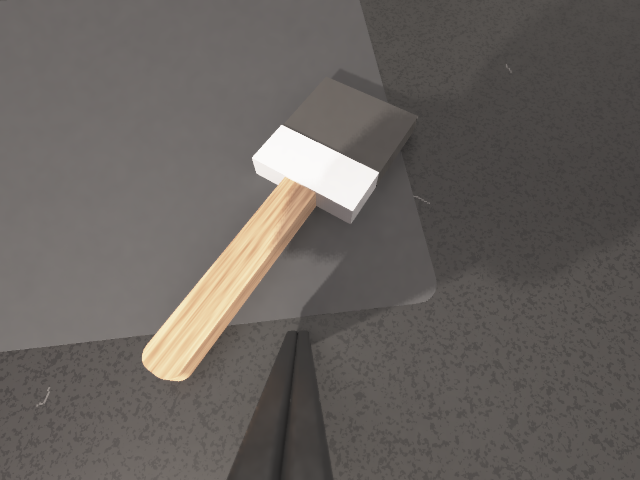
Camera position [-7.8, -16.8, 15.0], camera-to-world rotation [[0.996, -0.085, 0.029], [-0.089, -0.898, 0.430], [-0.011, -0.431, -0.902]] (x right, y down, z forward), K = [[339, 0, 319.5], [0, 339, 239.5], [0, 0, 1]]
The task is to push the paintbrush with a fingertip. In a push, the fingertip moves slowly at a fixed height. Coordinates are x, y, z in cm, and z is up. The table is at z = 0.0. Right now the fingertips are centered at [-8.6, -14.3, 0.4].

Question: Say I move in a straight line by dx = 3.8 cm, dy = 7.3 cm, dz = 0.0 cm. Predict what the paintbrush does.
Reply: It slides, and turns counterclockwise by about 15° (seen from above).
